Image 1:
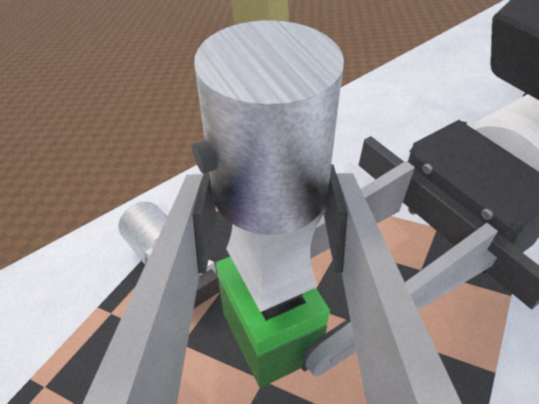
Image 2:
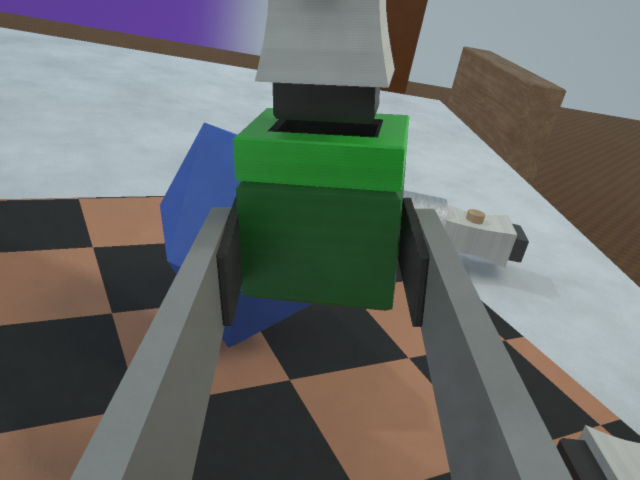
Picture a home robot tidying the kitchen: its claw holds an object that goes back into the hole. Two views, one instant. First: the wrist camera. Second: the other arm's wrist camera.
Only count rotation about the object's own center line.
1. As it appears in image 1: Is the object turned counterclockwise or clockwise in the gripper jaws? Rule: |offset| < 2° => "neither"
Counterclockwise
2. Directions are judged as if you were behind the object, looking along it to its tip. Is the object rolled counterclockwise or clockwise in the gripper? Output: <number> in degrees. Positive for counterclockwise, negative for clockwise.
26
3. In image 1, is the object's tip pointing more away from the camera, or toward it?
Away
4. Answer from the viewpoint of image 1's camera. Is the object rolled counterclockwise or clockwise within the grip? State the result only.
Counterclockwise
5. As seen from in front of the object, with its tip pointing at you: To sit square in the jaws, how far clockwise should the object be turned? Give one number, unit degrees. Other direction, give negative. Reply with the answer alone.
-26
